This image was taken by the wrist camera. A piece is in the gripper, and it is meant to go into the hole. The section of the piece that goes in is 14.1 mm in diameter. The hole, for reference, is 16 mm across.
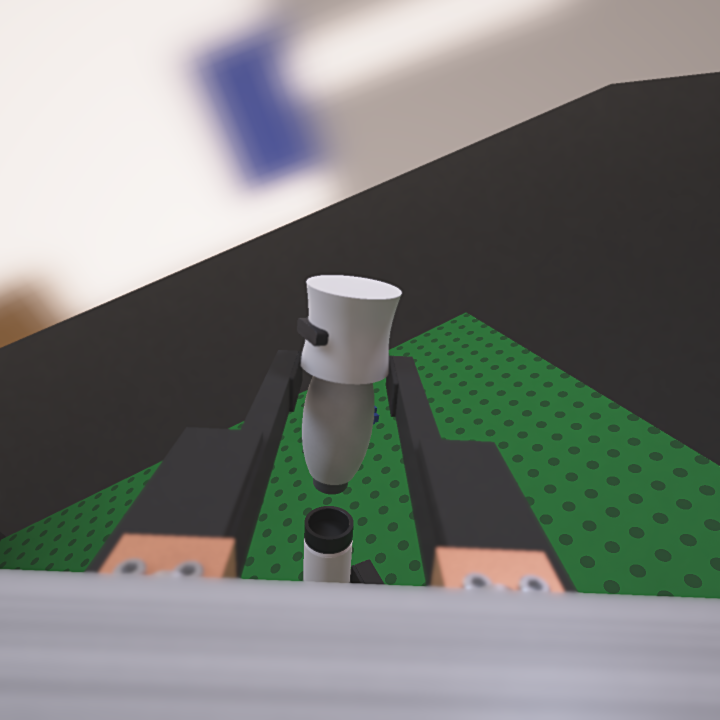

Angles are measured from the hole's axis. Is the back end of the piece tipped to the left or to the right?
right
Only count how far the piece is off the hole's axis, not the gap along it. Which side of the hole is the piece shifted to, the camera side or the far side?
The far side, 7.7 mm.
